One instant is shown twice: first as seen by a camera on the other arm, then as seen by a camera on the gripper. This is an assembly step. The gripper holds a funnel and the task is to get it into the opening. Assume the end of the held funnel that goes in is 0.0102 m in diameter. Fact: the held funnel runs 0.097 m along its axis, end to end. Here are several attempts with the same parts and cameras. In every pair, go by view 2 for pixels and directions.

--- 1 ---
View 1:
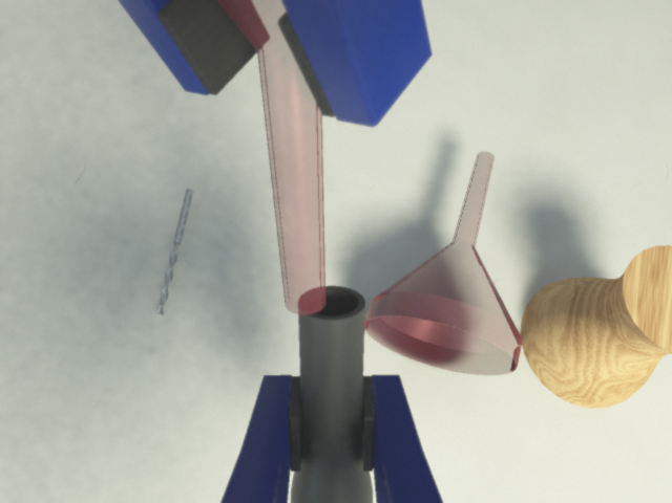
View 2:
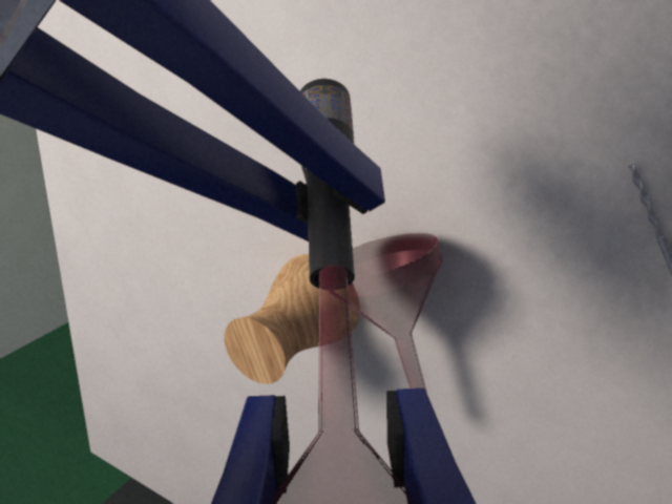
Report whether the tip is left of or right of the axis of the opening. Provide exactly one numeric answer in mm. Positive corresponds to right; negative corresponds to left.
0.4
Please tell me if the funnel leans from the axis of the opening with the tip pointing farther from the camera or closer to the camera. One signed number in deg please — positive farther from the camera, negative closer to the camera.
3
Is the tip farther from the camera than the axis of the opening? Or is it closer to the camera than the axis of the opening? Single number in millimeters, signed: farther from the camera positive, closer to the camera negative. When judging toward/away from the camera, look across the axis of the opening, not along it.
-7.5
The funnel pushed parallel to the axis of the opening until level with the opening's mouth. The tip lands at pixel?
(332, 265)
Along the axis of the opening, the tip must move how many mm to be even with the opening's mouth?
2.8 mm

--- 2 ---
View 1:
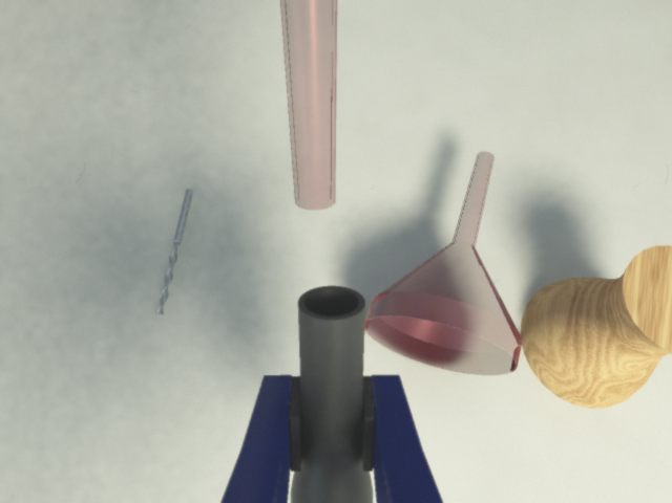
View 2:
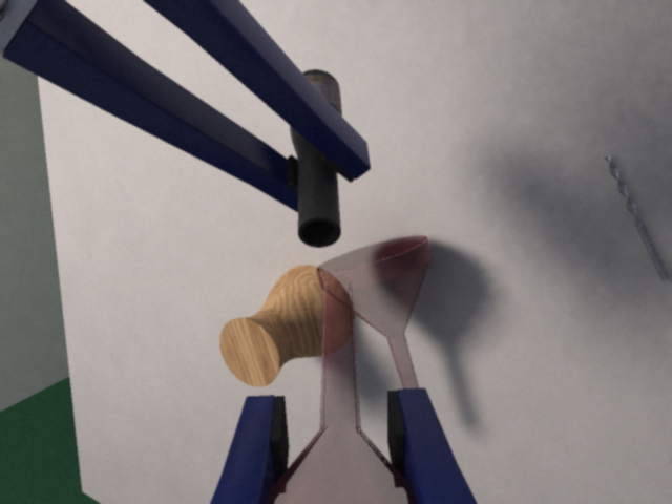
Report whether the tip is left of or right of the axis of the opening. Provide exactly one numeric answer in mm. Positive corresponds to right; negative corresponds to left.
5.3
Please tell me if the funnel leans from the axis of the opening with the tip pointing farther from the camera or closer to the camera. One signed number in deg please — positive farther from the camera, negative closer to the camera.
3
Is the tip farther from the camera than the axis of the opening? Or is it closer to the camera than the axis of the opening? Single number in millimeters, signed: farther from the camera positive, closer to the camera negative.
1.0
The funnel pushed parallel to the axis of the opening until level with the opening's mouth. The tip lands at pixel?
(335, 234)
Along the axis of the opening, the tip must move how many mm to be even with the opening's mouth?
21.0 mm
